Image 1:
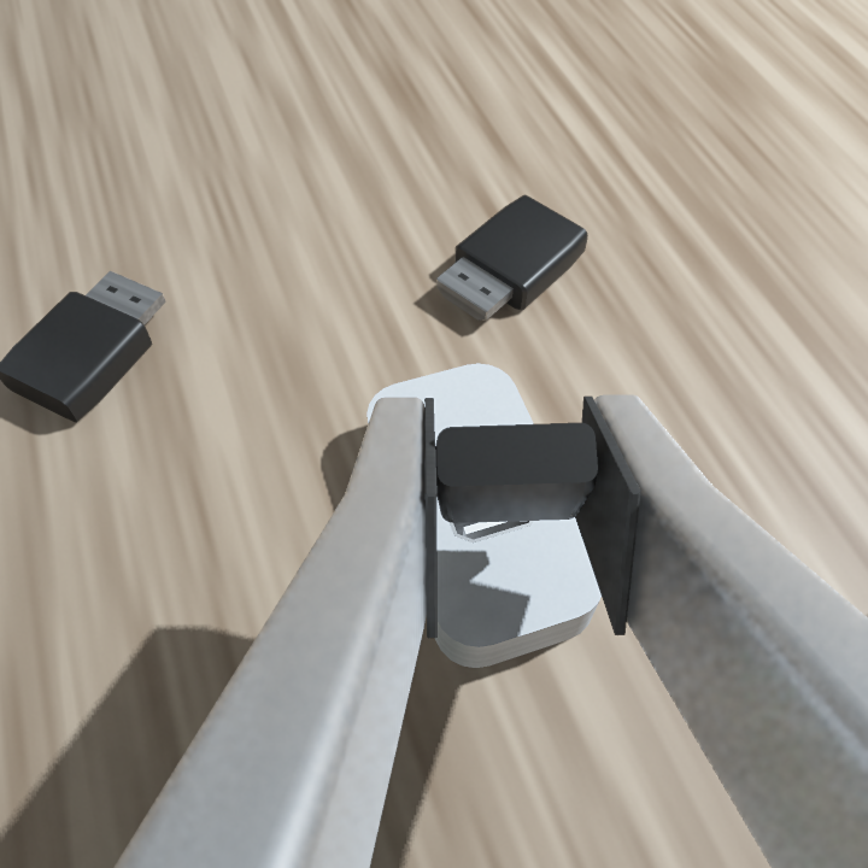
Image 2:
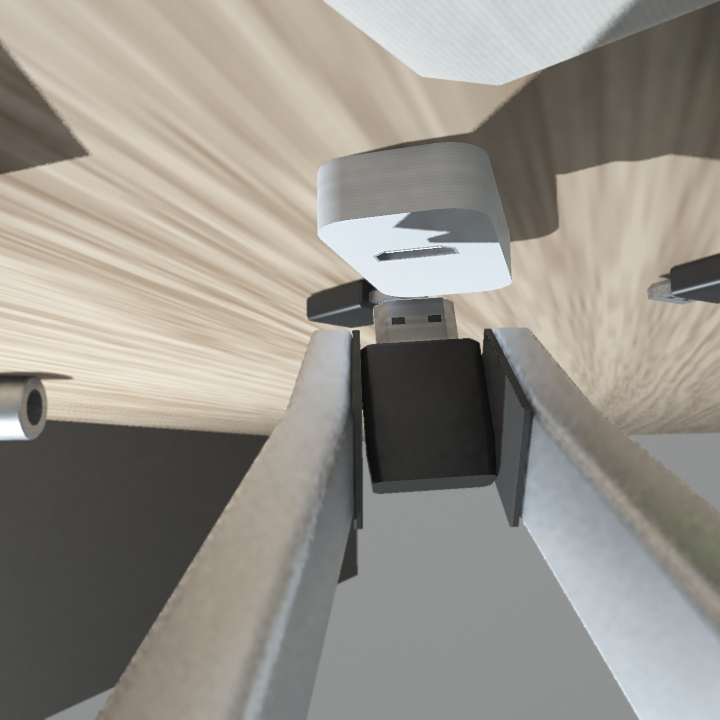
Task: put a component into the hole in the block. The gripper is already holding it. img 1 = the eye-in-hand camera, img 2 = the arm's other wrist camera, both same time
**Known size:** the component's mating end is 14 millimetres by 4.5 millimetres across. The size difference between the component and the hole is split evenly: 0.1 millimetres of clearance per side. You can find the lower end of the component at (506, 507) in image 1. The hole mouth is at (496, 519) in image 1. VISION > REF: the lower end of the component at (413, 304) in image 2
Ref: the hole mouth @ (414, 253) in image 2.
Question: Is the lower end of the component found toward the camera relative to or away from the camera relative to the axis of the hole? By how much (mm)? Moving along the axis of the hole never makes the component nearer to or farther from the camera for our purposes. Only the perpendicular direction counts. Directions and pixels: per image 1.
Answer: Toward, 3.1 mm
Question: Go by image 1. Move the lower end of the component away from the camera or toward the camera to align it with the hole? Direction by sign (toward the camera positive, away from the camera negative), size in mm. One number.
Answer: -3.1
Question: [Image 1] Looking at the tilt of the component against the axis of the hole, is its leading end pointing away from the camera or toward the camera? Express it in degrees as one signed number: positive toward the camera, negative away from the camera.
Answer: -17
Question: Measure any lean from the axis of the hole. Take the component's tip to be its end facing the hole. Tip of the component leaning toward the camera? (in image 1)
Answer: No
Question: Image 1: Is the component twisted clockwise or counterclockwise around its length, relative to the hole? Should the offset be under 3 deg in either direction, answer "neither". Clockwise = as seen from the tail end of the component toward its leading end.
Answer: Clockwise
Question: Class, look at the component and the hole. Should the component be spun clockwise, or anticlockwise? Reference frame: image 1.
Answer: anticlockwise
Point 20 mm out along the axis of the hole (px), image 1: (504, 457)
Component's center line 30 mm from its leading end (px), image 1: (515, 458)
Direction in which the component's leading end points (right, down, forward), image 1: [0.05, 0.28, 0.96]
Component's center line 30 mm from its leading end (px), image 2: (432, 471)
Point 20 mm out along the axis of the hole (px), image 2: (417, 361)
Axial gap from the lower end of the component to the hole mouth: 10.3 mm
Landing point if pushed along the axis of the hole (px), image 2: (411, 247)
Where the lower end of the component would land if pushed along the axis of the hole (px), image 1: (502, 536)
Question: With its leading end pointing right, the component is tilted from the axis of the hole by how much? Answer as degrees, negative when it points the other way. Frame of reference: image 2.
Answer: -5
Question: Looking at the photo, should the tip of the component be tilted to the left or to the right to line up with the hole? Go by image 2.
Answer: To the right.
